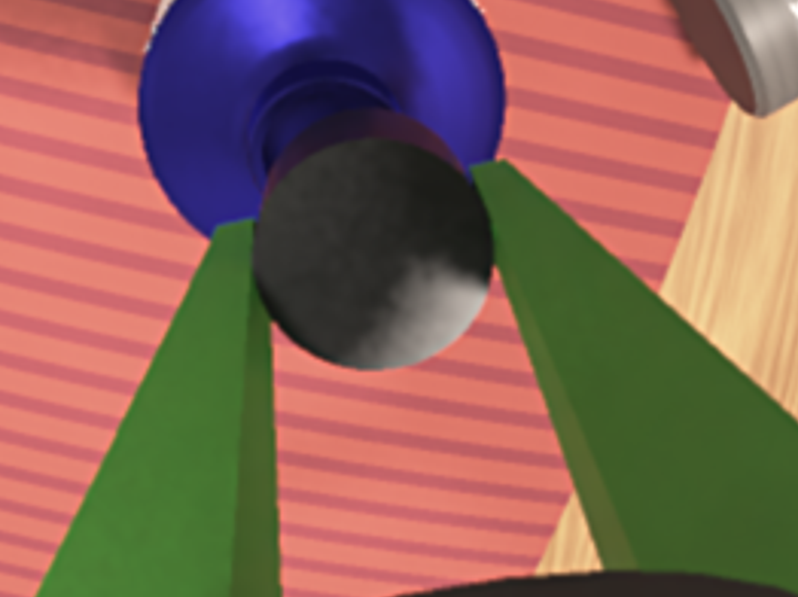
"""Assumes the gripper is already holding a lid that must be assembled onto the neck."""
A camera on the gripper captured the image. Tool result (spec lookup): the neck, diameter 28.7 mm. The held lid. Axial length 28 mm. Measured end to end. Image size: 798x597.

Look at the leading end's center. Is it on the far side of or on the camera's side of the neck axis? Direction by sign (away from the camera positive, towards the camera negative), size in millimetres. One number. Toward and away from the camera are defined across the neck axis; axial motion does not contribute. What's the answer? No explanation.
2
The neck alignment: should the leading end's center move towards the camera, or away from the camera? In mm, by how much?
Towards, 2 mm
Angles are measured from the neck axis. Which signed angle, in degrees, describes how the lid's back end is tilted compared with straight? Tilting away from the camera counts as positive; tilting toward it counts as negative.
-12.4°
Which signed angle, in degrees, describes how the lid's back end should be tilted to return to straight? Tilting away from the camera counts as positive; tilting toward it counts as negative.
+12.4°
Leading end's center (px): [367, 210]
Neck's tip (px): [328, 154]
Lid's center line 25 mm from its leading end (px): [373, 252]
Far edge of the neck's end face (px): [339, 223]
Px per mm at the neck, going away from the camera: 5.2
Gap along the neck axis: 21 mm
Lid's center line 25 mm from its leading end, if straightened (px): [381, 286]
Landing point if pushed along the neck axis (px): [357, 159]
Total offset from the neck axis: 5 mm
